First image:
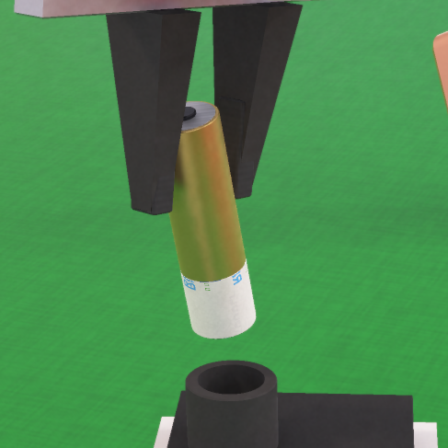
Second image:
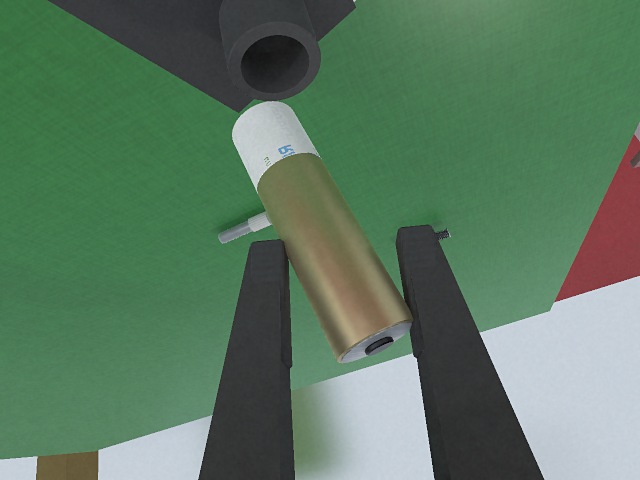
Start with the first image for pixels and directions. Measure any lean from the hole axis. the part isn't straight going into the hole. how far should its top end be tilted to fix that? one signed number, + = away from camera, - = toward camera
+9.0°
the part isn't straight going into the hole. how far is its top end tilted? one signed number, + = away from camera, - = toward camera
-9.0°
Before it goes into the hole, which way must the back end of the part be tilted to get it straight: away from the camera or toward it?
The back end must be tilted 9.0° away from the camera.
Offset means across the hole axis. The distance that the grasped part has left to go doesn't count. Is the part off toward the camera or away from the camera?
away from the camera
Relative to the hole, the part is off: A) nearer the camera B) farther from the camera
B
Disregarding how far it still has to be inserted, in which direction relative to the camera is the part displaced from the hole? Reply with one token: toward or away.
away
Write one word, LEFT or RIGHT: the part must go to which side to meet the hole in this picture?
RIGHT
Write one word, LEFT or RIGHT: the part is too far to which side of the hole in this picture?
LEFT
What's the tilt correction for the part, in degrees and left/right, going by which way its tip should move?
7.6° left
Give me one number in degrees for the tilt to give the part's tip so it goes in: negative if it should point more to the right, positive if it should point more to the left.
+7.6°
